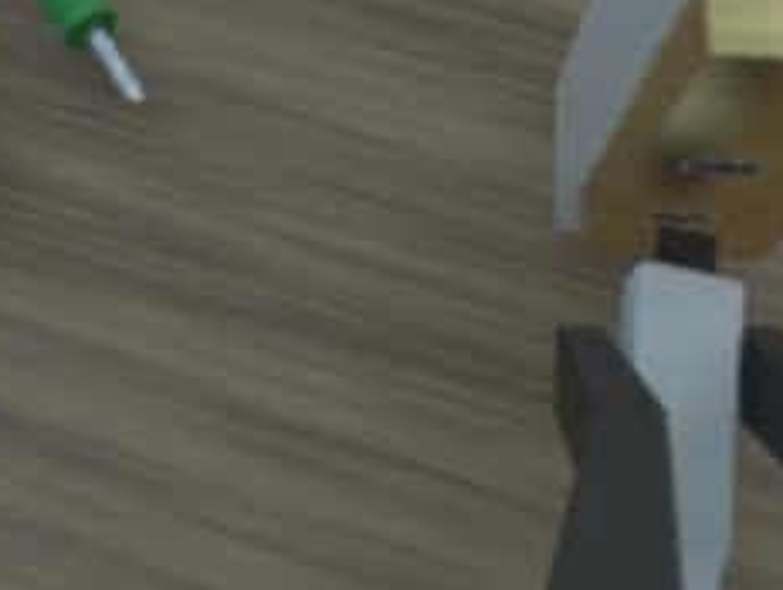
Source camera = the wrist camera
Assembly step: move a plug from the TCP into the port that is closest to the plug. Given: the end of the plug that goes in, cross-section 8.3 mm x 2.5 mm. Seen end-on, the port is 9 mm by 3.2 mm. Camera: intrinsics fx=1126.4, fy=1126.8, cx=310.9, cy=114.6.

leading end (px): [688, 232]
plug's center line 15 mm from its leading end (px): [679, 338]
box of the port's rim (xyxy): [647, 212, 714, 222]
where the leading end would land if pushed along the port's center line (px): [686, 210]
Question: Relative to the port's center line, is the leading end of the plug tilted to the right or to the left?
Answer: right
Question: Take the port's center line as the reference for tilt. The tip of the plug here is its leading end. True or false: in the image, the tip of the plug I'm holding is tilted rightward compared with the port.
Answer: True
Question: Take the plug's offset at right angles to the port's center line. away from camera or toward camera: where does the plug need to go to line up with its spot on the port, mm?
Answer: away from camera, 3.2 mm
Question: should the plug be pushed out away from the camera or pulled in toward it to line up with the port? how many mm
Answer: pushed out away from the camera, 3.2 mm
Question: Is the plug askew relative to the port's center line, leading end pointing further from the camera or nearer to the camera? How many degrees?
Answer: 6° further
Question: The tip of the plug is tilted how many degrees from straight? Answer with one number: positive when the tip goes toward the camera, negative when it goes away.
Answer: -6°
